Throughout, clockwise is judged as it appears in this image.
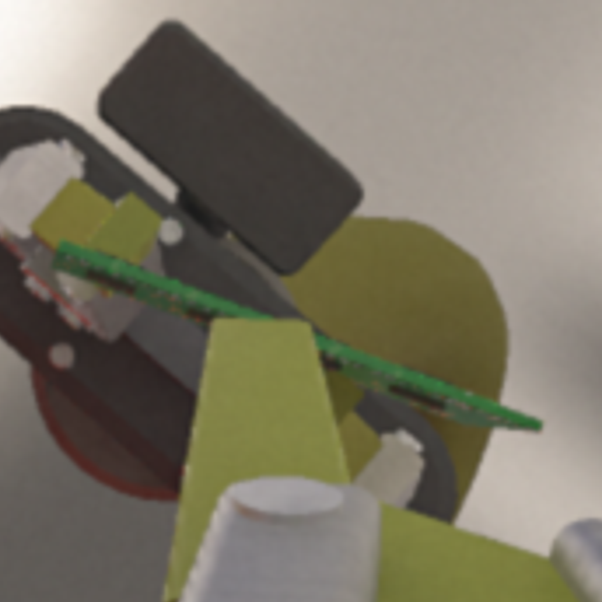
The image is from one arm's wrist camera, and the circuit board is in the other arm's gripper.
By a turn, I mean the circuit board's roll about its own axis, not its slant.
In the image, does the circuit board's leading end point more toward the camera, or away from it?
toward
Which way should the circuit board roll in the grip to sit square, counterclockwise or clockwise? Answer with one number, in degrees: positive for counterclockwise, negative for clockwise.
-20.4
